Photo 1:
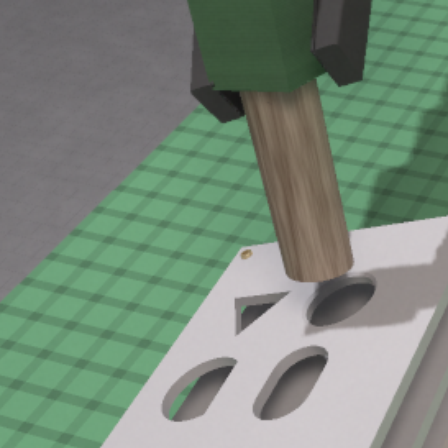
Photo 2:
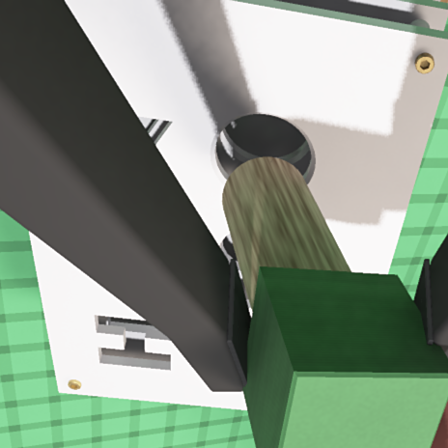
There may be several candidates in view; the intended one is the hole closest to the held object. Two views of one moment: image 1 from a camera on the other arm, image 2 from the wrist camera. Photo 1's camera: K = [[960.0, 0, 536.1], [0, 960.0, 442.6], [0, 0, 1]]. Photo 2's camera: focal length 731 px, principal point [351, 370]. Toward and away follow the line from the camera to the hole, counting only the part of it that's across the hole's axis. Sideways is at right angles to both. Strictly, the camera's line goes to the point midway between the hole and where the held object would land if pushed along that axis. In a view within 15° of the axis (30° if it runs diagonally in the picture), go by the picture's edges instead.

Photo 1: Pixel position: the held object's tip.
[320, 266]

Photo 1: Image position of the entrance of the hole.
[338, 298]

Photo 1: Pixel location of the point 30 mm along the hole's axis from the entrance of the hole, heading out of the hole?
[287, 214]

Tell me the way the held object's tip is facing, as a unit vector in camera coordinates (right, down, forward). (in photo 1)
[0.08, 0.81, 0.58]

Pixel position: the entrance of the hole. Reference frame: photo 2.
[263, 160]

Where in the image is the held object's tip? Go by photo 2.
[265, 199]

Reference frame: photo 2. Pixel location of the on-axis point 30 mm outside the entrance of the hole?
[255, 243]

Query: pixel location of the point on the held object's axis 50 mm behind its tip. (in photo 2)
[314, 321]

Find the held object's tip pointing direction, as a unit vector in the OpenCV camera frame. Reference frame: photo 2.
[-0.26, -0.60, 0.76]

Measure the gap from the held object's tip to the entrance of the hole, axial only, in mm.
12.7 mm

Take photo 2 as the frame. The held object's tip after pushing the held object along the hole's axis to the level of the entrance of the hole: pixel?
[268, 166]

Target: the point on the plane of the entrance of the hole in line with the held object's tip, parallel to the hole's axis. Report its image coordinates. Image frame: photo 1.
[340, 301]

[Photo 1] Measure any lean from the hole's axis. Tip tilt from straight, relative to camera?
2° toward the camera.

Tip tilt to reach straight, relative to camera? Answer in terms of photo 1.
2° away from the camera.

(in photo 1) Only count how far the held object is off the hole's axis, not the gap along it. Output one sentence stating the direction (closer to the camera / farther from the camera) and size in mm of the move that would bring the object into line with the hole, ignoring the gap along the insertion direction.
Move it 2.0 mm farther from the camera.

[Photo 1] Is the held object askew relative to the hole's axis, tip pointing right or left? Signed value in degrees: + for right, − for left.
-17

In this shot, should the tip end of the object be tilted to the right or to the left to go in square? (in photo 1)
It should be tilted to the right.

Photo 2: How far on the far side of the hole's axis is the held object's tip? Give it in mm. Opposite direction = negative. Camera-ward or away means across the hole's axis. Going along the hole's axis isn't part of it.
+1.4

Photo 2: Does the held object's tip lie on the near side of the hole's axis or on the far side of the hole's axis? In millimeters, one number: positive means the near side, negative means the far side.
-1.4

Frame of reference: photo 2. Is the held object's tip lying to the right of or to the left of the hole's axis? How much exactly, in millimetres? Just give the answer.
right, 1.3 mm
